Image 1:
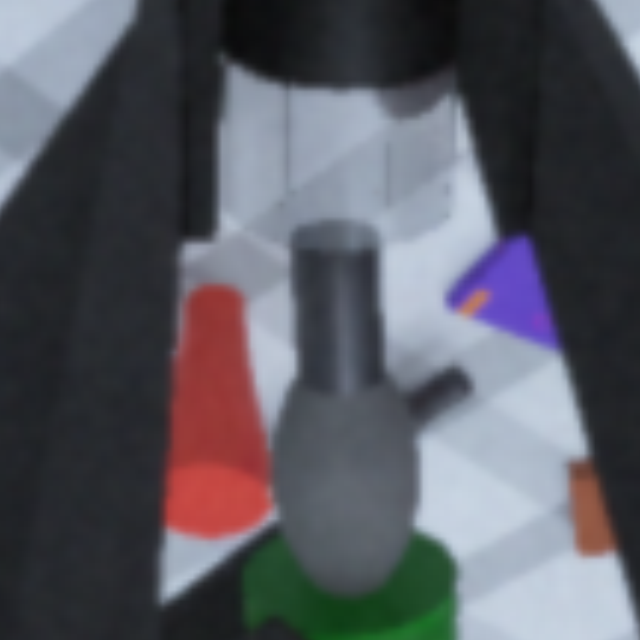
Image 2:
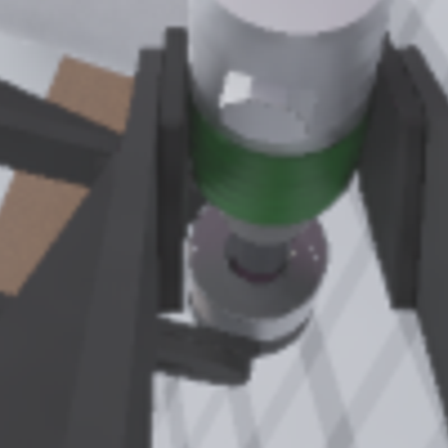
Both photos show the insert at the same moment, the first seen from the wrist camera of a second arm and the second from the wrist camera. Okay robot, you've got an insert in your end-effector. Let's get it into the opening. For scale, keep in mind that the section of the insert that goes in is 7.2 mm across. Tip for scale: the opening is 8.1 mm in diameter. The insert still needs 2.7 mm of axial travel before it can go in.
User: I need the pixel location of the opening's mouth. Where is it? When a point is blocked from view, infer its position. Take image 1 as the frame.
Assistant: (337,205)
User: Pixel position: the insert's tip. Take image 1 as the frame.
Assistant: (334,235)
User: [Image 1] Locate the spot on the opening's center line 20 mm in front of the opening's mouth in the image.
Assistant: (332,427)
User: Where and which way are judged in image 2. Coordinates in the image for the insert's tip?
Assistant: (261,247)
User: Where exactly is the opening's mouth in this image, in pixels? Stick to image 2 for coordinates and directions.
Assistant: (258,252)
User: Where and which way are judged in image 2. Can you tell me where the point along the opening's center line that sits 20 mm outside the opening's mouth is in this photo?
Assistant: (265,203)
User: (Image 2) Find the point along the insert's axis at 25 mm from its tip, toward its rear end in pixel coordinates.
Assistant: (270,170)
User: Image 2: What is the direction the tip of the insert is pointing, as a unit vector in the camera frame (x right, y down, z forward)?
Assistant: [0.00, 0.55, 0.84]
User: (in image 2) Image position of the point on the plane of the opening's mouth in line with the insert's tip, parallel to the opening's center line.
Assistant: (260,253)
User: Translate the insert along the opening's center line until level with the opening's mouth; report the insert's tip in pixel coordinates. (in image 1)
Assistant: (334,203)
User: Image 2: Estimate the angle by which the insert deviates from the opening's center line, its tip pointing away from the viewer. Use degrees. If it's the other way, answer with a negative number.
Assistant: -4
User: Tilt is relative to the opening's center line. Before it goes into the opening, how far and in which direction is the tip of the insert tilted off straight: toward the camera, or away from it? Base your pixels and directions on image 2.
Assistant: 4° toward the camera
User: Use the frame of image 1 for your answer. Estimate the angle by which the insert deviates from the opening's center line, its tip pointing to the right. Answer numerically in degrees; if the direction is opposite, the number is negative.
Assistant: -3
